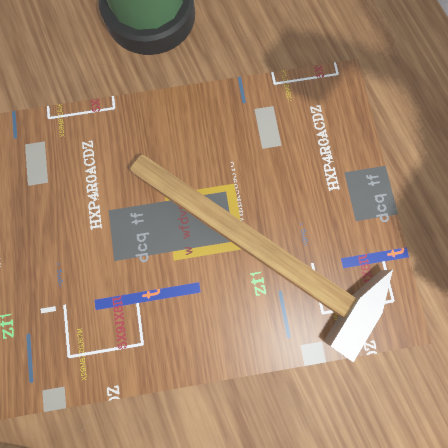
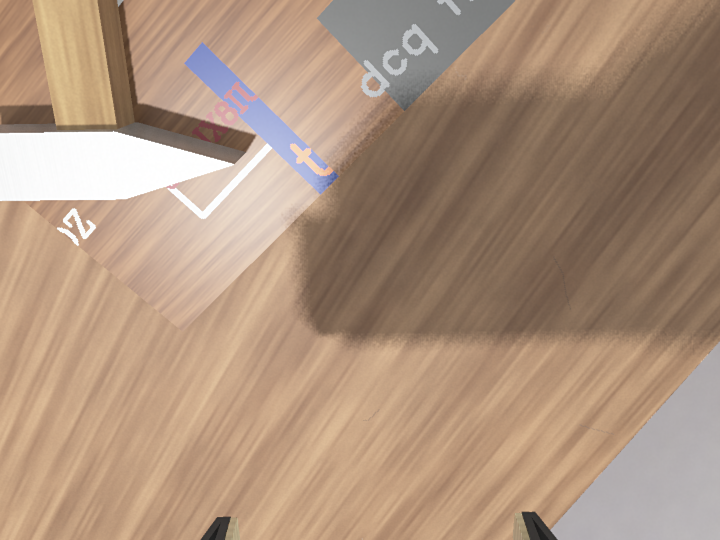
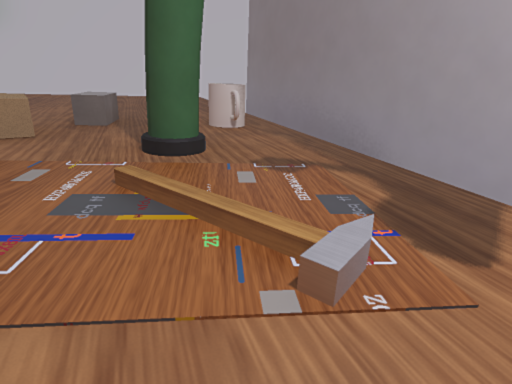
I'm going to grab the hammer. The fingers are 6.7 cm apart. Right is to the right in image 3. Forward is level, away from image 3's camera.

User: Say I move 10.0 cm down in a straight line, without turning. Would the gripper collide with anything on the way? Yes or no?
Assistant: Yes
